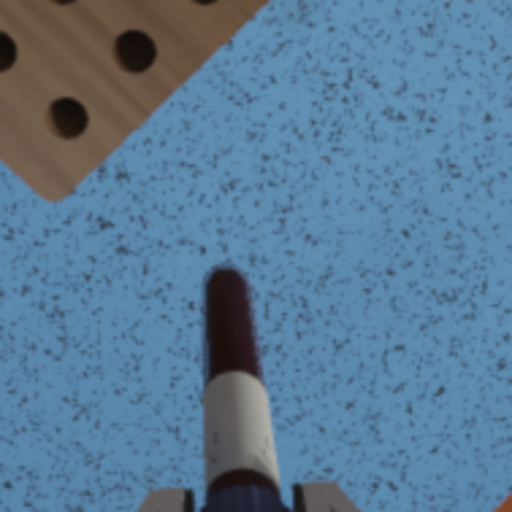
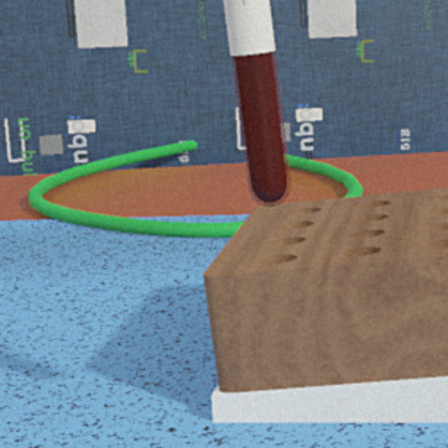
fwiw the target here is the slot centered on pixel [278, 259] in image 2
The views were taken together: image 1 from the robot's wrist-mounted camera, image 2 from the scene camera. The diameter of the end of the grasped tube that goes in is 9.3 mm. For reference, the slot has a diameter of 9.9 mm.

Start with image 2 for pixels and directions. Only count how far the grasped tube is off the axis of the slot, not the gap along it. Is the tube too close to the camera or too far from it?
Too close
